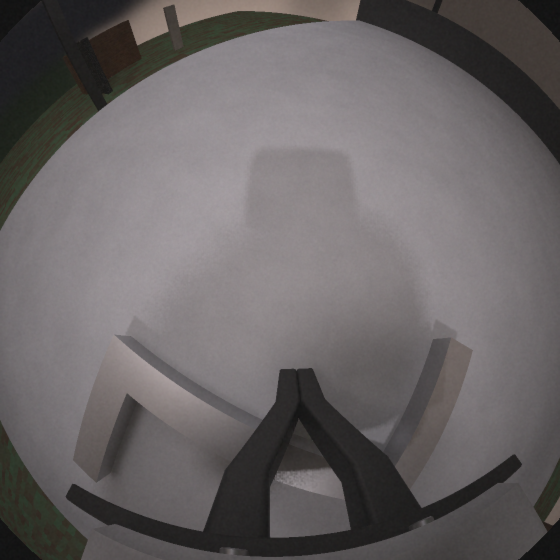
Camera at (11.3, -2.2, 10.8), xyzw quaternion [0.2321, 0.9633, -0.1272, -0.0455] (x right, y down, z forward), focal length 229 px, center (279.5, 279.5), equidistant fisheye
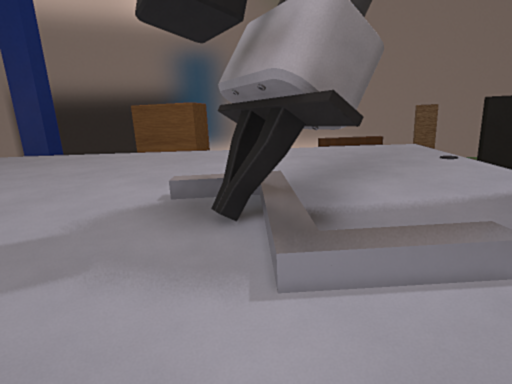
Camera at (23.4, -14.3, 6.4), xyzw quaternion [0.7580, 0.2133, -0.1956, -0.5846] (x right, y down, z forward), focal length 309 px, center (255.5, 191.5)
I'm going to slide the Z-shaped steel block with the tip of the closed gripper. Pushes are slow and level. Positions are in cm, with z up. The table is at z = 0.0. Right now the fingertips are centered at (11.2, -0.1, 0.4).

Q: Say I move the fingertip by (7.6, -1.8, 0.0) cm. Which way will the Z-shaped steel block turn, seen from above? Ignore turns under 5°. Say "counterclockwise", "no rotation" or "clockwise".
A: counterclockwise

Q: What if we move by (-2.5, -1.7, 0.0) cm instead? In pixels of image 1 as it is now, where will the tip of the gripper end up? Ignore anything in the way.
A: (326, 321)

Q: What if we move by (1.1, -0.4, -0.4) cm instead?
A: (270, 381)

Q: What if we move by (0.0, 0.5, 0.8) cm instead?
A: (303, 393)

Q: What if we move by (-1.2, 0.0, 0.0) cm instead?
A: (318, 367)
